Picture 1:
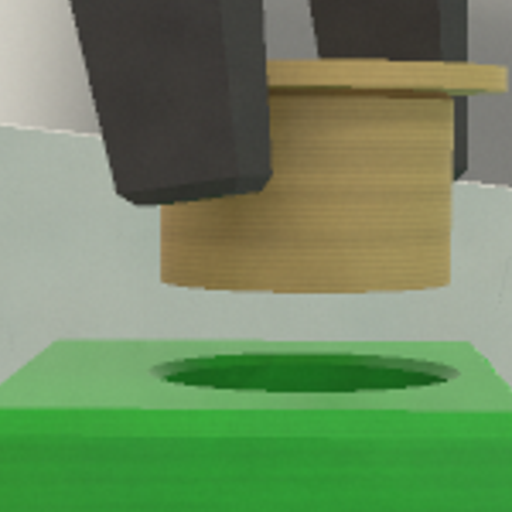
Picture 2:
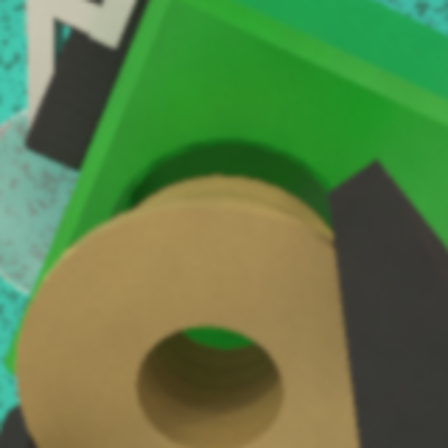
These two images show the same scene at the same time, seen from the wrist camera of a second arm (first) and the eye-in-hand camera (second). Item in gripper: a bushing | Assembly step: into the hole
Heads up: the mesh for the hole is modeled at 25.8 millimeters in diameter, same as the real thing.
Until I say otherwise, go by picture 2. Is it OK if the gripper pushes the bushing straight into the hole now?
Yes. It's lined up and straight, so push it straight in.
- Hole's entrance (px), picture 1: (303, 370)
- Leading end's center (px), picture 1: (304, 280)
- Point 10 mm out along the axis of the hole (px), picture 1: (304, 258)
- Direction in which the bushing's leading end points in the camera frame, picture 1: [-0.01, 0.99, 0.13]
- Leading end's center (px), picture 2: (224, 293)
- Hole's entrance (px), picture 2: (230, 259)
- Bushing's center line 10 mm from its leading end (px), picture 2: (217, 342)
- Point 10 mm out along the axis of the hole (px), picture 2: (223, 302)
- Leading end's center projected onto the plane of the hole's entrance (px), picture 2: (229, 259)
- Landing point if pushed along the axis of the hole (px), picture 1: (304, 370)
